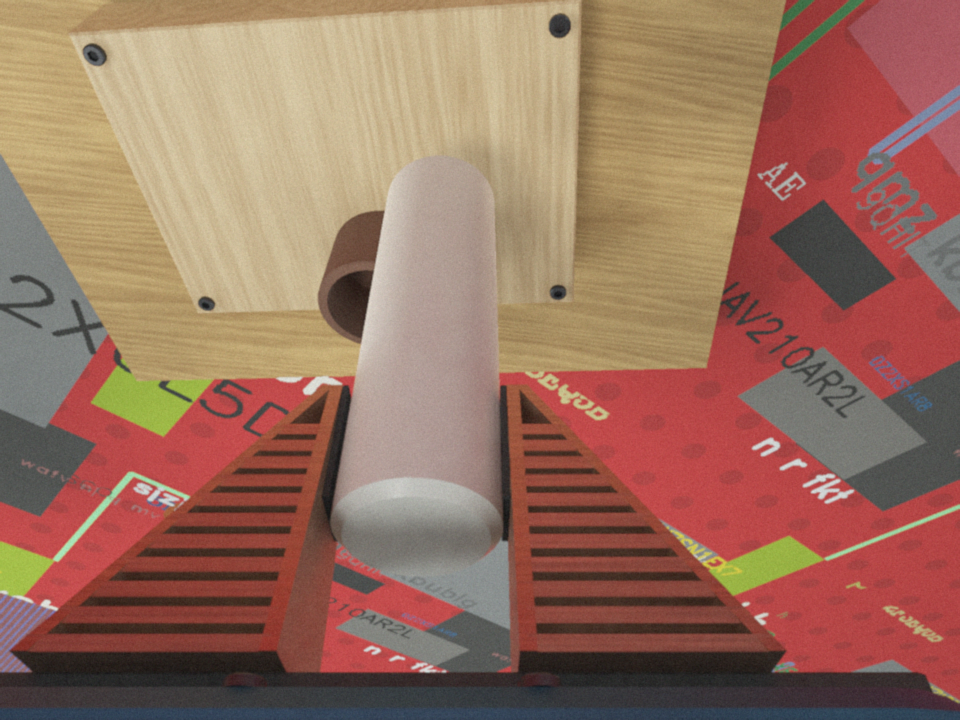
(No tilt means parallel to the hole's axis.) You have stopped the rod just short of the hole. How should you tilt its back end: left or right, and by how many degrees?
Left, 2.2°
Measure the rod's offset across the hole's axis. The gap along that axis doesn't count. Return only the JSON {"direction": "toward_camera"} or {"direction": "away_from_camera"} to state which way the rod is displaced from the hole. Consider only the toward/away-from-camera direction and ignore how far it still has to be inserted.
{"direction": "toward_camera"}
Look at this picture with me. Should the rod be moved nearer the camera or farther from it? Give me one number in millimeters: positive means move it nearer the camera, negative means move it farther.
-43.1 mm
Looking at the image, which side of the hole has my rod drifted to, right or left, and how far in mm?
Right, 12.8 mm
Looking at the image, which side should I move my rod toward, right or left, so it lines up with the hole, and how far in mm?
Left, 12.8 mm
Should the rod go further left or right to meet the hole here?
left
